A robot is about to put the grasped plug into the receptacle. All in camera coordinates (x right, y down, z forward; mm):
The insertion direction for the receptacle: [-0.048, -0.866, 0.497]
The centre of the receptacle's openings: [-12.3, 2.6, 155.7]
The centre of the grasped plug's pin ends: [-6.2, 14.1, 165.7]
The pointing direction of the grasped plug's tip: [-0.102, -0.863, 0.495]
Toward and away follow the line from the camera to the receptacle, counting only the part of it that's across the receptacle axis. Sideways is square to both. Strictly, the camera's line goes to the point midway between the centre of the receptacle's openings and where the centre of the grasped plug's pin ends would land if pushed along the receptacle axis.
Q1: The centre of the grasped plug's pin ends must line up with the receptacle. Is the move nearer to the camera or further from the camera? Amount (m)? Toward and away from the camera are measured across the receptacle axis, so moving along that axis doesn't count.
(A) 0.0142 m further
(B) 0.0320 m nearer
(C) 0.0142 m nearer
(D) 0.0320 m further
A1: C
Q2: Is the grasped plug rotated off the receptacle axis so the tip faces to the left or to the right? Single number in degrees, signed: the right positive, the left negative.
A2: -3.1
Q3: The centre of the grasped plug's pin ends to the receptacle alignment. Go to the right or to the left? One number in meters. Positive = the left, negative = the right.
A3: 0.0064
